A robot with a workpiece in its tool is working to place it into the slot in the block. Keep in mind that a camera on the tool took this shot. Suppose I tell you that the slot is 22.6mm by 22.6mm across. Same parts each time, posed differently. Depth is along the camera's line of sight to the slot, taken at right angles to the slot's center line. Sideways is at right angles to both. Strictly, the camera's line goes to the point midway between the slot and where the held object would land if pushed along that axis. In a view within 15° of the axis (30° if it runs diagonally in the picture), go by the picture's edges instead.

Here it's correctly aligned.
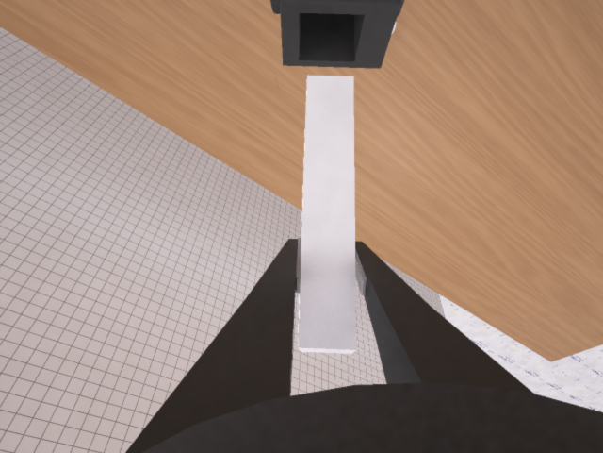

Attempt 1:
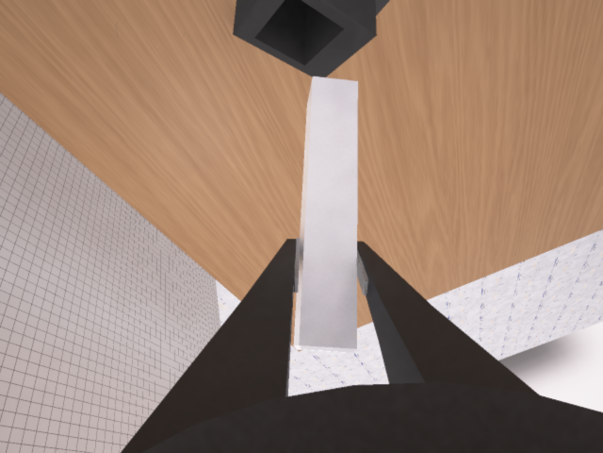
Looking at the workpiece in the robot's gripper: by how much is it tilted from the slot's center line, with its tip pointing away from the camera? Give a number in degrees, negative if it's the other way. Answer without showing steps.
2.0

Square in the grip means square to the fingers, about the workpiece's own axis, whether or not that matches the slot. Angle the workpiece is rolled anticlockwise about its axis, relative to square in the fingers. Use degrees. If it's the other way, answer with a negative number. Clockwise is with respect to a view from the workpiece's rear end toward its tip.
-5.3

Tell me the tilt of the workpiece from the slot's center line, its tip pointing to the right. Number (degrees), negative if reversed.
1.1

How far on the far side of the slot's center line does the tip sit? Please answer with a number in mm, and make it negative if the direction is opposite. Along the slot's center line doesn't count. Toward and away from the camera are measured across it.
9.9

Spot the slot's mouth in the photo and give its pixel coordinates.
(298, 33)

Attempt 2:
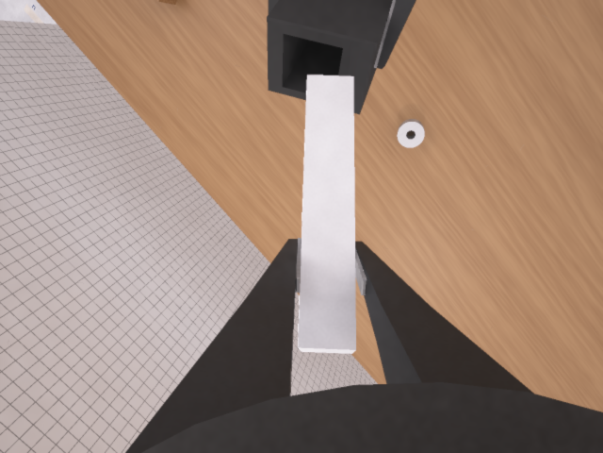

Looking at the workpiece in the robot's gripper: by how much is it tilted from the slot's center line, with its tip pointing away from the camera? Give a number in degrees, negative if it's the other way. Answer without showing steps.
-10.8

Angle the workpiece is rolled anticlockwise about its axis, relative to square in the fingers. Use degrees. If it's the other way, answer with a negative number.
0.0

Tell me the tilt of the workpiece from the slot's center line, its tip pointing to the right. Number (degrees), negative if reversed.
-20.7

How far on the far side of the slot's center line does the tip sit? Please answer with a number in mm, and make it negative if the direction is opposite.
-6.0

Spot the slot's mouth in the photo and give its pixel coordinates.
(310, 69)

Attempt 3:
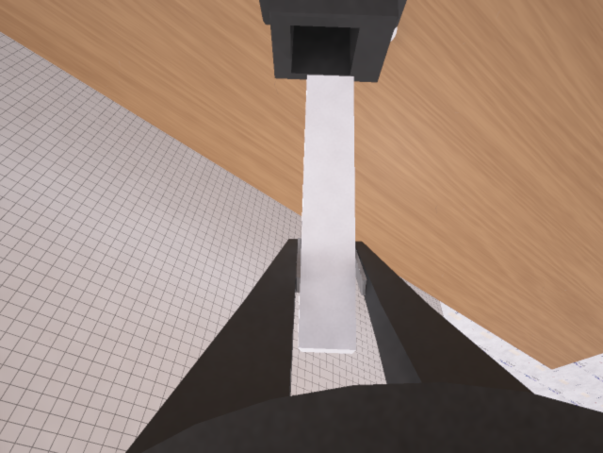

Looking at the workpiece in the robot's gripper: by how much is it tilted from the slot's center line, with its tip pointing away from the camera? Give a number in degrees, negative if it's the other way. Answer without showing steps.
0.0

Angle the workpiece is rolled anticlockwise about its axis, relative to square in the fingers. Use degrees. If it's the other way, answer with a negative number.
0.0

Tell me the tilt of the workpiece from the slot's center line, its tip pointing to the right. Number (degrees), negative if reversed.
-0.6

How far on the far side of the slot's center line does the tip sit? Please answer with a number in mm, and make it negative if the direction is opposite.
4.8

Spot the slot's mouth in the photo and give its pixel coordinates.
(322, 52)

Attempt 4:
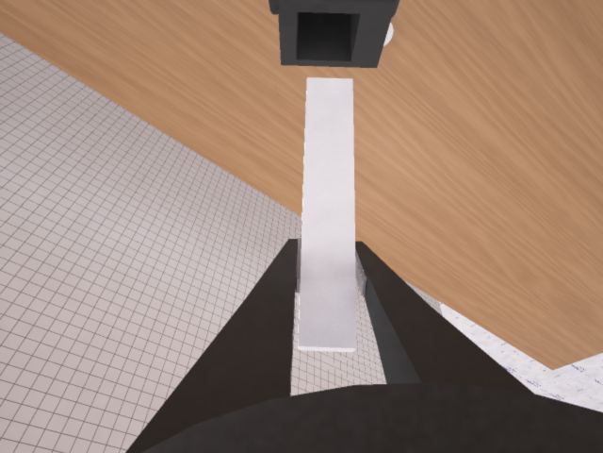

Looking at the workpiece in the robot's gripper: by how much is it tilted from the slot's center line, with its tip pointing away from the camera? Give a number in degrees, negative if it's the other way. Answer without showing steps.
0.2

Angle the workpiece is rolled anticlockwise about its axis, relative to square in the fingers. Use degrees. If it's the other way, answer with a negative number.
0.0

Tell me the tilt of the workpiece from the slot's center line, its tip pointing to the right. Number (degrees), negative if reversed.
0.0

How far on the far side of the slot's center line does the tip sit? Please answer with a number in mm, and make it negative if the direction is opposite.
0.2

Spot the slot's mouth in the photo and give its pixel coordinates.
(326, 38)

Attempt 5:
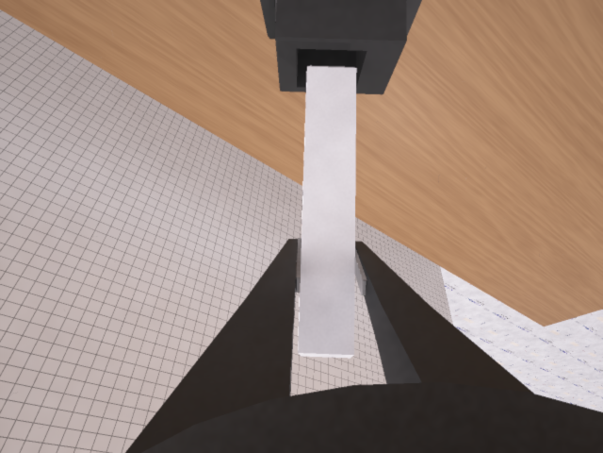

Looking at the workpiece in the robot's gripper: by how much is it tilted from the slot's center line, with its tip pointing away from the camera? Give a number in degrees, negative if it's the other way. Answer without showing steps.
0.0

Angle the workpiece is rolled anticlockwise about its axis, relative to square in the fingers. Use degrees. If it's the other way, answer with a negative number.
0.0

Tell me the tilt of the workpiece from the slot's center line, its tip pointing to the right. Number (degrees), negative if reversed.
-0.1

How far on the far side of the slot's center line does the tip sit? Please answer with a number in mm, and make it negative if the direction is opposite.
-3.1

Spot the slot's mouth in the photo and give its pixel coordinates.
(328, 70)

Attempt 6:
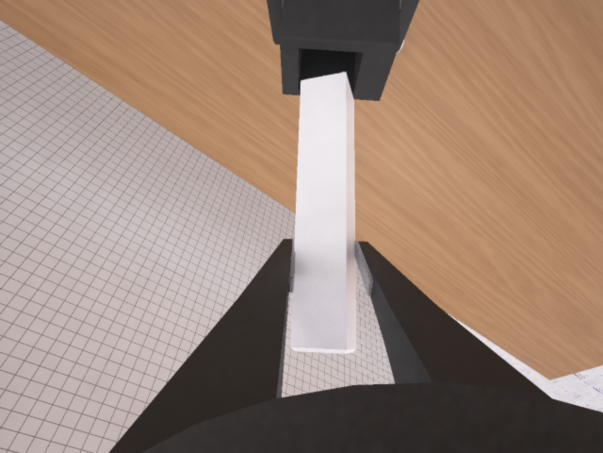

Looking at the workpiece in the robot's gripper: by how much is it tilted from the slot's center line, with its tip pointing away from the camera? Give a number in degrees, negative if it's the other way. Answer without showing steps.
-0.3

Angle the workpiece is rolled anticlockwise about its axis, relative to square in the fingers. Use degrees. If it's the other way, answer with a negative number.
18.3

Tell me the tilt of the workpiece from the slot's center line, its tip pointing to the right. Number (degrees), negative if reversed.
-2.5

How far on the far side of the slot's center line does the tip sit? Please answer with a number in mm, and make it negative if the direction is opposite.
-4.3

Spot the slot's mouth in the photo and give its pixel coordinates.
(328, 72)

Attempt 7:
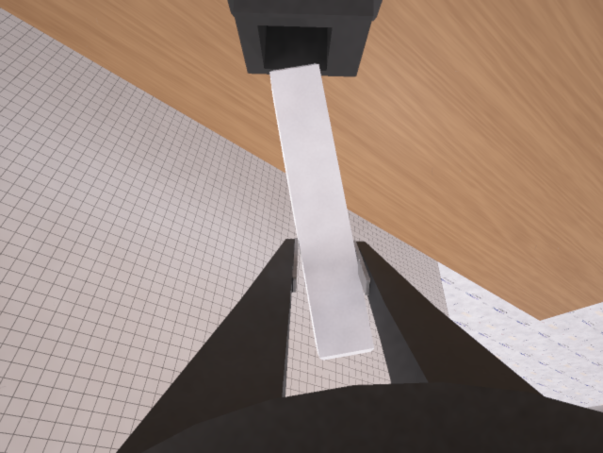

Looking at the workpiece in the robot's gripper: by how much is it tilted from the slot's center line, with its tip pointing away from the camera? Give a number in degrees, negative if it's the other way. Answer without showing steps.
0.0

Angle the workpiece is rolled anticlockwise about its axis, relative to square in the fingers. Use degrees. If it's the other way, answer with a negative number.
0.0

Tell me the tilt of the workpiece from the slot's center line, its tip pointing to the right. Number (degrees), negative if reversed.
-11.9

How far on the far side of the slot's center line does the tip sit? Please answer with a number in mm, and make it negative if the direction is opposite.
2.9

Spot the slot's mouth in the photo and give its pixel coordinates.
(295, 50)
